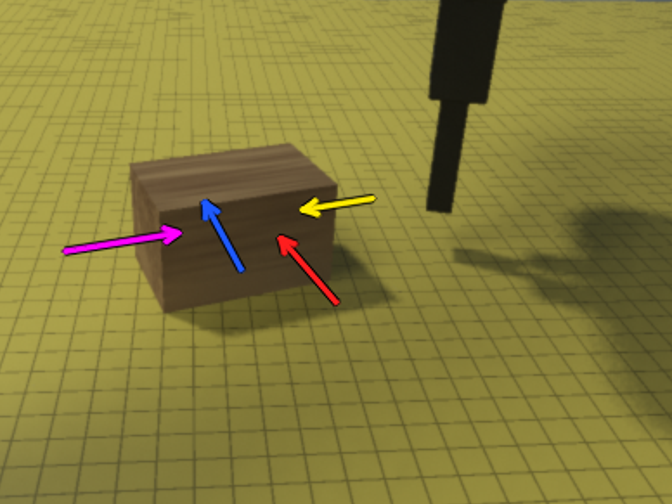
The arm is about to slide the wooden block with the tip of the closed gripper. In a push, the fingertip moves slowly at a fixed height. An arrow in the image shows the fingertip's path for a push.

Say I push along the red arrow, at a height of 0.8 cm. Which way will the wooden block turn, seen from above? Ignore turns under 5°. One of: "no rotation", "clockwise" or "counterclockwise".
counterclockwise
